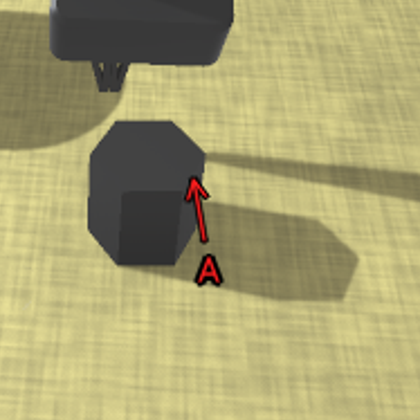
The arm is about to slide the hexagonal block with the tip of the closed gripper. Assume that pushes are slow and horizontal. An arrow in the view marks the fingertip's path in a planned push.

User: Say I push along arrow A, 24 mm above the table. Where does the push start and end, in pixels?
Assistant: From (204, 240) to (193, 180)

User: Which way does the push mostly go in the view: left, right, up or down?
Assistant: up

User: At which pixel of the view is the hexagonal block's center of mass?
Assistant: (144, 192)

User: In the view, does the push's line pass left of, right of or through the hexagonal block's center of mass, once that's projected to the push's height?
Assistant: Right of it

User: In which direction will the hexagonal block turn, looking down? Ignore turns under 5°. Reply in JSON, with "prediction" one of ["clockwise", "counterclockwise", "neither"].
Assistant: {"prediction": "counterclockwise"}
